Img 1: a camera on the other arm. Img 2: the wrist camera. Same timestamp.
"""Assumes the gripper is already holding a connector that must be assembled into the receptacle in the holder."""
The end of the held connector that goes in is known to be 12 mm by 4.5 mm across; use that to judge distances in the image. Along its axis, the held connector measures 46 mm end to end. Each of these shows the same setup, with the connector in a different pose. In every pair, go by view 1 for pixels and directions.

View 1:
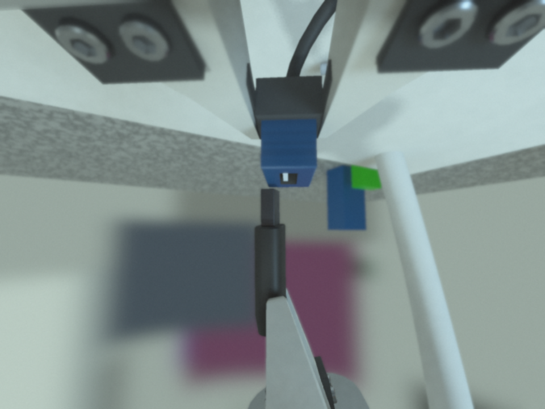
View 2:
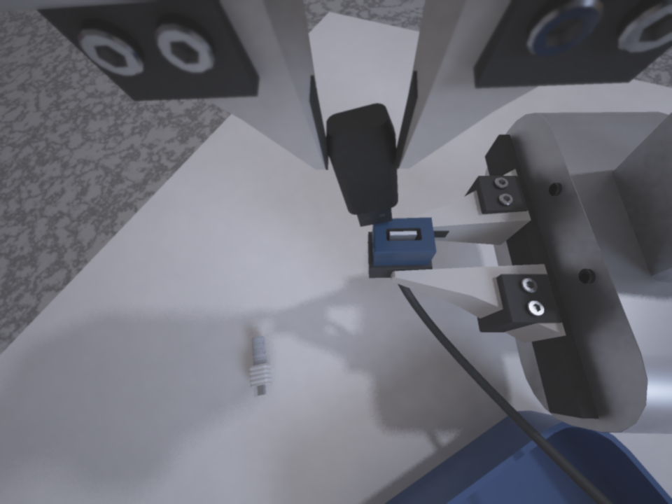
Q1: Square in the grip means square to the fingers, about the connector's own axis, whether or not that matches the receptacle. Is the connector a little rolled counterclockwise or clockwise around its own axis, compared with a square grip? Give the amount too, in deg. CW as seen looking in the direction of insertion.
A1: counterclockwise, 8°
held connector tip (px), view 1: (270, 189)
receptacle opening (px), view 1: (288, 179)
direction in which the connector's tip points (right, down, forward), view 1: [-0.01, -1.00, 0.01]

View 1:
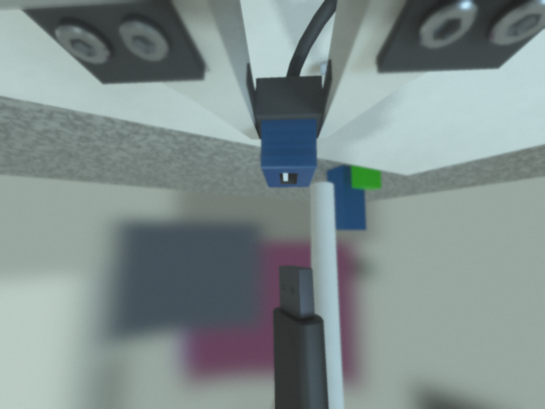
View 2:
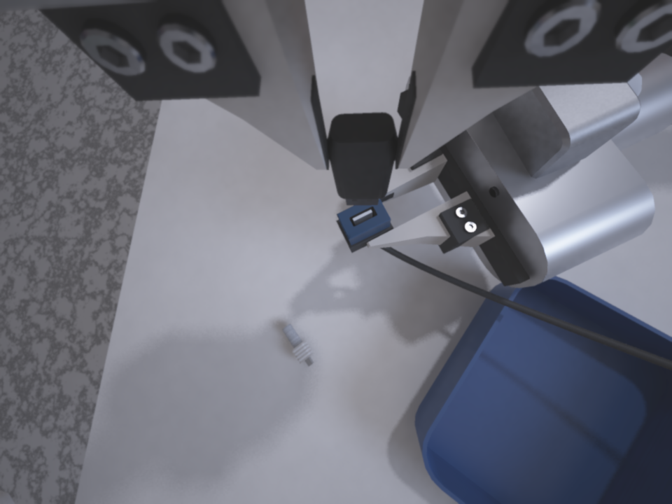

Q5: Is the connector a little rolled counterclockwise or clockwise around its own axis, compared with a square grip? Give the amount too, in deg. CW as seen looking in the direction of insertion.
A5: 0°
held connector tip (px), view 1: (294, 266)
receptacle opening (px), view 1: (288, 179)
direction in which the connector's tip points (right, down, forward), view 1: [-0.02, -0.98, 0.19]

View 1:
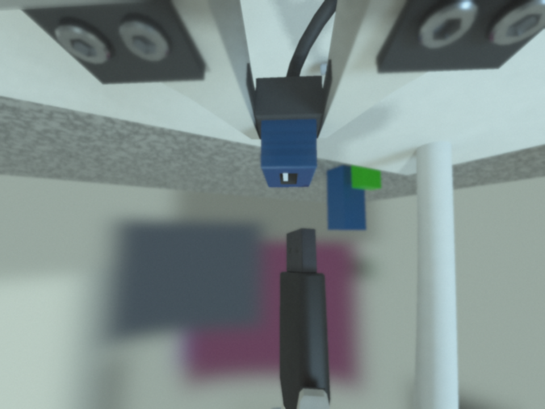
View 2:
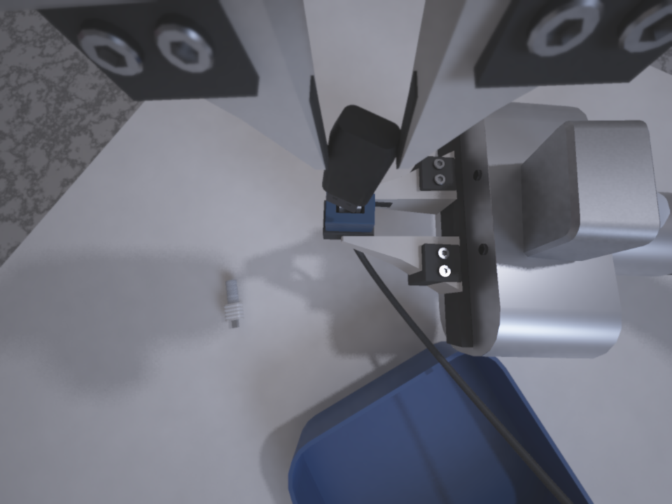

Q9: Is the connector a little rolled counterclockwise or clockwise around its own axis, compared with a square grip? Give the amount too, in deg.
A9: clockwise, 21°
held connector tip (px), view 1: (299, 231)
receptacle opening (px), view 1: (288, 179)
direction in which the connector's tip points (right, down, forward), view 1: [0.01, -0.97, 0.26]
